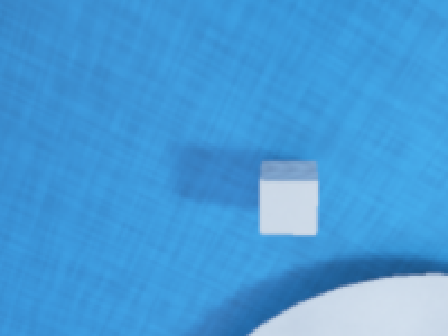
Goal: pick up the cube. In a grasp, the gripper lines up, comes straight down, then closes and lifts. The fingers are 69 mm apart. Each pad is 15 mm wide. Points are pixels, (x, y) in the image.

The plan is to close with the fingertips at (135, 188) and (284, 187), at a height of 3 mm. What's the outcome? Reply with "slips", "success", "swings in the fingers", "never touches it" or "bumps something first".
bumps something first
